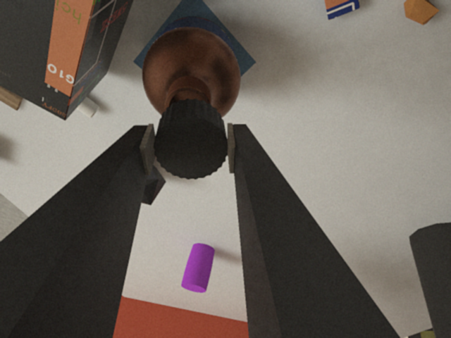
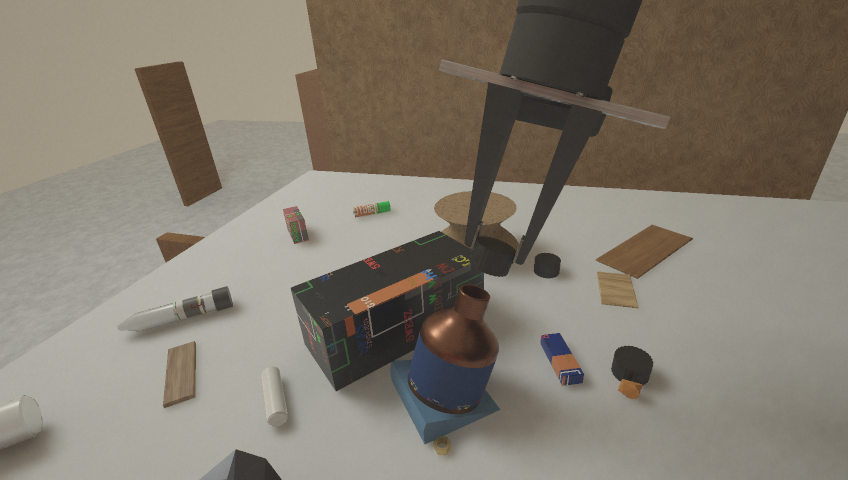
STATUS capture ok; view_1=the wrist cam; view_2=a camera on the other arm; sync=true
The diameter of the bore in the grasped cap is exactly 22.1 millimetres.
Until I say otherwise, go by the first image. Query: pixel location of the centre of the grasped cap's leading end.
(192, 129)

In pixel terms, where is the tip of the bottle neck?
(187, 109)

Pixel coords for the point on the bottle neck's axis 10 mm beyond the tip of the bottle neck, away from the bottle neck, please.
(186, 119)

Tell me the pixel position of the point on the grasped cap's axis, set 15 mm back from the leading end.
(191, 150)

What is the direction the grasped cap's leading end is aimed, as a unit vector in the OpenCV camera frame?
[-0.08, -0.60, 0.80]

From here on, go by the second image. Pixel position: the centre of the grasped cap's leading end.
(488, 266)

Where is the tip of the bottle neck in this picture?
(475, 292)

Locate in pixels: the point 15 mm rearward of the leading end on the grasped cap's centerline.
(496, 245)

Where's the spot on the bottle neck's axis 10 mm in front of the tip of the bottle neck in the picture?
(479, 278)

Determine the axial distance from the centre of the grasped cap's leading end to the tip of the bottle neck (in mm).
19.9 mm

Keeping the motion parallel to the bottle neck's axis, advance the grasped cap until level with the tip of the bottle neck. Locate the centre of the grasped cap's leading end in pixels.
(479, 293)

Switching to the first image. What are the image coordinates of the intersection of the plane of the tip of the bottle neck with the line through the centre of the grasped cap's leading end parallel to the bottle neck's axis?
(194, 108)

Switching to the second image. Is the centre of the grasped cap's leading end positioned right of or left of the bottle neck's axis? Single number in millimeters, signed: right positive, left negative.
3.0

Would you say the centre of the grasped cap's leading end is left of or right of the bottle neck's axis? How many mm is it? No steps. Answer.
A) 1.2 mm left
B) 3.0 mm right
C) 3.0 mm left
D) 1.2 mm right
B

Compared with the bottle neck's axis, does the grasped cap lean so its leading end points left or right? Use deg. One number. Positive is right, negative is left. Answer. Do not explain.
-2.1

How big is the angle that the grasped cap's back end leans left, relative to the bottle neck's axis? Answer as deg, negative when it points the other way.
-2.1

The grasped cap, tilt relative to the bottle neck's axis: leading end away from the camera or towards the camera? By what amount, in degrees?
away, 0.1°

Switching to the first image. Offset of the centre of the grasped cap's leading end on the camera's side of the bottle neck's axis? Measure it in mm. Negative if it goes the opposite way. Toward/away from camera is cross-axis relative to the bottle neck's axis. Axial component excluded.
0.9

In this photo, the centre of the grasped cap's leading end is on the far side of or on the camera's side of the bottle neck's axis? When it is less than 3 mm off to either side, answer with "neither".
neither
